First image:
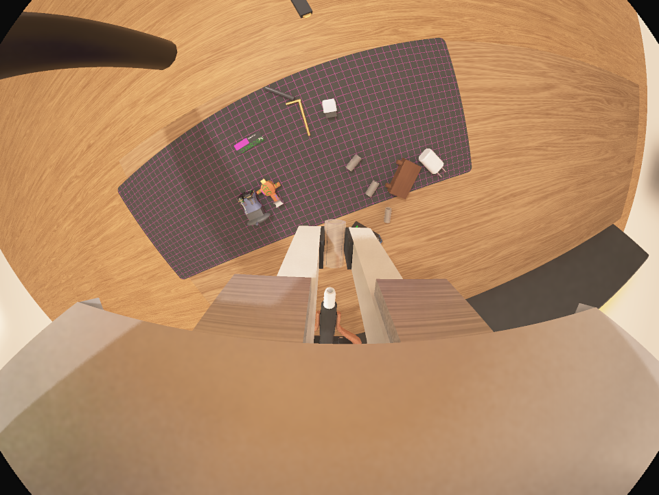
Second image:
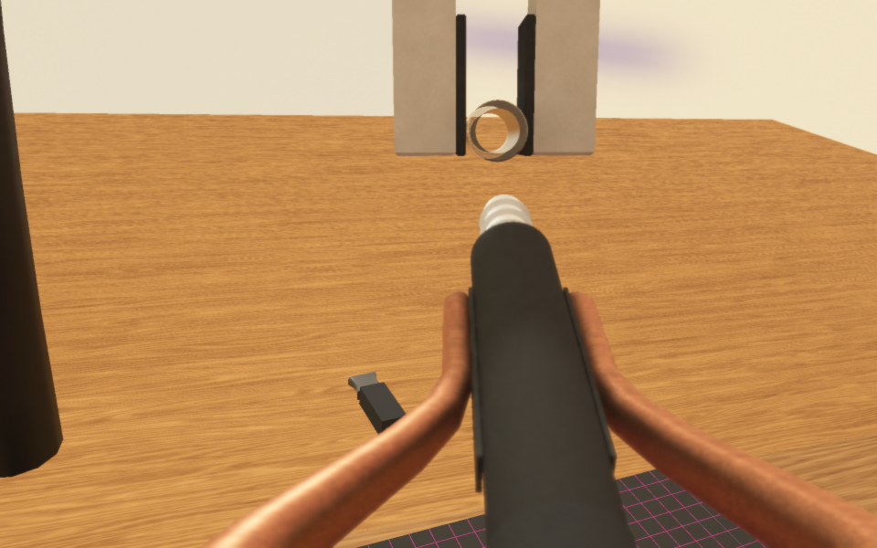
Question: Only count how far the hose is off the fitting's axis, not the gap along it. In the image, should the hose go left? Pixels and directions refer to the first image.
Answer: Yes
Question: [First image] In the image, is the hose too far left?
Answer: No
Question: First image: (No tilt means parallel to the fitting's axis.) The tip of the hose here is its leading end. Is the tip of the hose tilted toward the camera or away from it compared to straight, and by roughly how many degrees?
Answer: Toward the camera, 19°
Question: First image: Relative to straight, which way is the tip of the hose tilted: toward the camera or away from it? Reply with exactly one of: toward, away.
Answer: toward
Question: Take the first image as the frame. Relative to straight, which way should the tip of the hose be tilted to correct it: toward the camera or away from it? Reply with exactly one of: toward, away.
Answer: away
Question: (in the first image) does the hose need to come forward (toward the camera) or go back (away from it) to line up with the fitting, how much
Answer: back, 4.8 mm
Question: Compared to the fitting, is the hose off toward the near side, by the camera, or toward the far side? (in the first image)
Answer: Toward the near side, 4.8 mm.
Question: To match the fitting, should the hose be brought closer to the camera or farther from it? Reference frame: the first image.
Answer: Farther
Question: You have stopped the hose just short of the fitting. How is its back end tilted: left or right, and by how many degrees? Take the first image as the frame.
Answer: Left, 2°
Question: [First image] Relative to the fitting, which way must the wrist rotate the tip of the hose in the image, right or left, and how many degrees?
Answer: Left, 2 degrees
